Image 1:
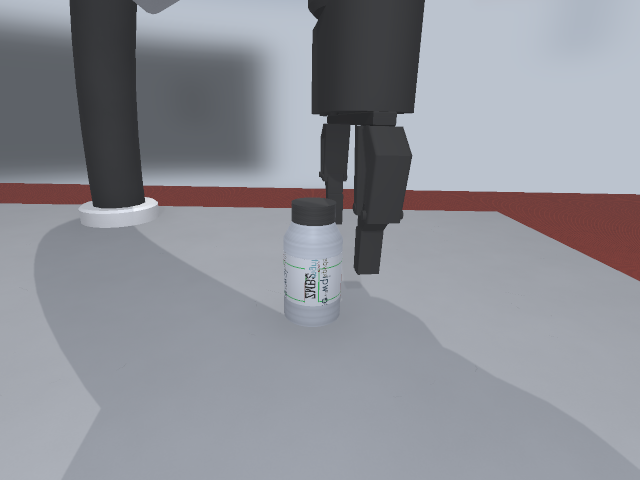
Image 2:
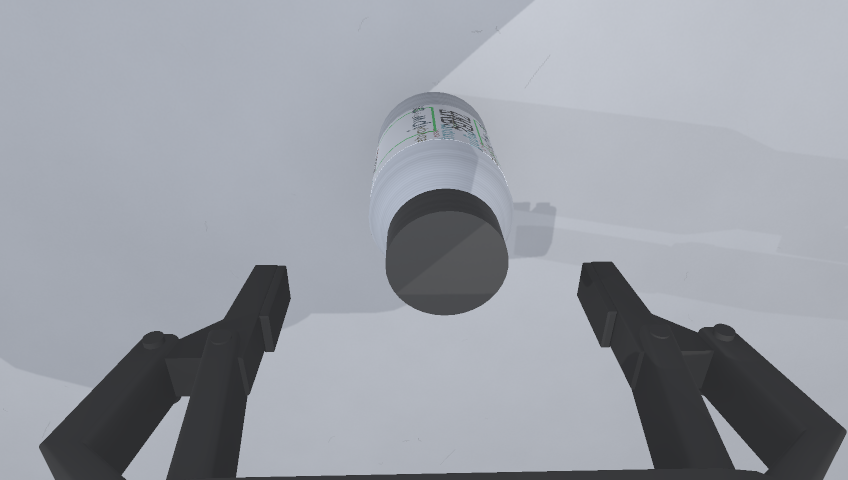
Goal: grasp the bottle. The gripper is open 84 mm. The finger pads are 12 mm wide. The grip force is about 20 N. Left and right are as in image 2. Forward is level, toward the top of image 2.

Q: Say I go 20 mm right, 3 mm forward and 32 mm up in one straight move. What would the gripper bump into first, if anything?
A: Nothing
